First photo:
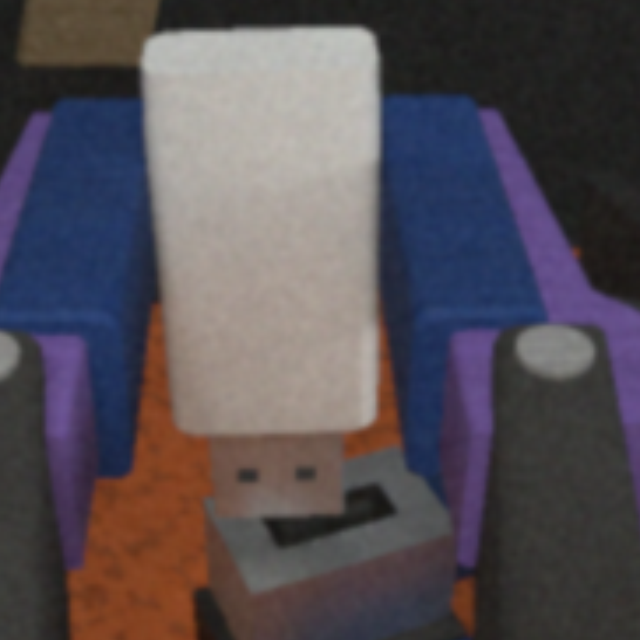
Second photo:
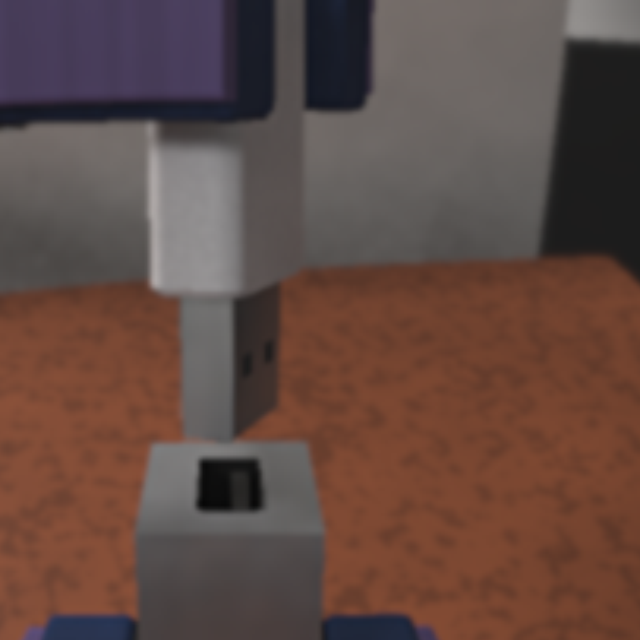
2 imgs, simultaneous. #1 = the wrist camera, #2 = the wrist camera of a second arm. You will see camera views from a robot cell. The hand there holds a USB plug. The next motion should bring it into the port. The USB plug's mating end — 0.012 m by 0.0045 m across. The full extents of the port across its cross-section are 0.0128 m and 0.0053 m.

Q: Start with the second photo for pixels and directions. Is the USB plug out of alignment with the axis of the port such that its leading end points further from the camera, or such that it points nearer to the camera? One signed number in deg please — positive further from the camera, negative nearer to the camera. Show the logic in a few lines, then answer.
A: If it were straight, the USB plug would be seen about 73° from end-on
It's seen about 74° from end-on
Its rear end leans 74 - 73 = 1° further from the camera, so its leading end points nearer to the camera
Final answer: -1
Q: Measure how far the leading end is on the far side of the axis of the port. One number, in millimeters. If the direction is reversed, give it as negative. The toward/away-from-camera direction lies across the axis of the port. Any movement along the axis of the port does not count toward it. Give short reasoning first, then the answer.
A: The second photo: leading end at [233, 422], port at [229, 483]
The first photo: leading end at [278, 501], port at [329, 515]
Let g be the gap along the axis, d the offset away from the second photo's camera, and s the offset to the right in the second photo
s ≈ 0.3 mm
In the second photo it looks 5.2 mm out along the axis: 0.94 g + 0.34 d = 5.2
In the first photo it looks -4.8 mm across the axis (right is positive): -0.91 d - 0.41 s = -4.8
Solving: g = 3.7 mm, d = 5.1 mm
Final answer: 5.1
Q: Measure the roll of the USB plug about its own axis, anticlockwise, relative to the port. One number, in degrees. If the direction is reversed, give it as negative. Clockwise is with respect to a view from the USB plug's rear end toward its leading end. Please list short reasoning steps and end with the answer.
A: Across its leading end, its midline runs from [208, 419] to [258, 424]
Matched to the port, that would run from [206, 422] to [259, 421]
So it's rolled about 21° clockwise
Final answer: -21
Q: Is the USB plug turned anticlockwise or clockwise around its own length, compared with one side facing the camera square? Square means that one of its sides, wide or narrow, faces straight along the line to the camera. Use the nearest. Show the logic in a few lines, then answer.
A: Across its leading end, its midline runs from [208, 419] to [258, 424]
Square to the camera, that would run from [206, 422] to [259, 422]
So it's rolled about 21° clockwise
Final answer: Clockwise
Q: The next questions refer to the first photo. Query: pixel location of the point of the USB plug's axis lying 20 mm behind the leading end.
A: [271, 337]
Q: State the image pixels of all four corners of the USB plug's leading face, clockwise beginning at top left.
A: [216, 486], [340, 482], [343, 515], [215, 519]
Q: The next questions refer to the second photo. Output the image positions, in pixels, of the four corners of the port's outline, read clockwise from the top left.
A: [199, 458], [260, 457], [264, 511], [195, 511]
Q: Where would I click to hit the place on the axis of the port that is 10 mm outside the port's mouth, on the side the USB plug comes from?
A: [229, 363]
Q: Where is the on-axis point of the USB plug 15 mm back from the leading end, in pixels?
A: [232, 245]
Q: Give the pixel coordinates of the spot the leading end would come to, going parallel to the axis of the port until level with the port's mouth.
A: [233, 462]
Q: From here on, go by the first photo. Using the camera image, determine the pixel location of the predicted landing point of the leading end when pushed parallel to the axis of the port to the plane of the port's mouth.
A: [279, 527]
